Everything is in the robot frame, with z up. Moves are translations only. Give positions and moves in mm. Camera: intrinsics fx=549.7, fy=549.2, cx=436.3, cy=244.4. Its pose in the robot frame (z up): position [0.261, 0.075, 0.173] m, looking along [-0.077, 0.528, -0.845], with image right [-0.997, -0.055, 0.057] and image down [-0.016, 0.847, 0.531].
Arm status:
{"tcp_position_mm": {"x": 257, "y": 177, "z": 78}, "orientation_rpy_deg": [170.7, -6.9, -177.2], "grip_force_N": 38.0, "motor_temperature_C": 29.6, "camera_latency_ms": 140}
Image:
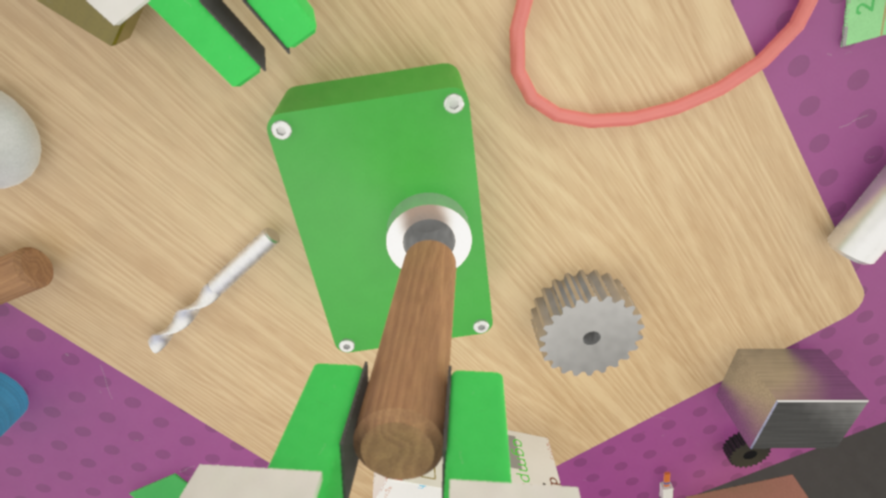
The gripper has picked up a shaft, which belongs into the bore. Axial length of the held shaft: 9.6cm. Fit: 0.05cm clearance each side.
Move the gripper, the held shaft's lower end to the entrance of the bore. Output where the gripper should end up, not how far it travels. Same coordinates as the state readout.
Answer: {"x": 257, "y": 175, "z": 68}
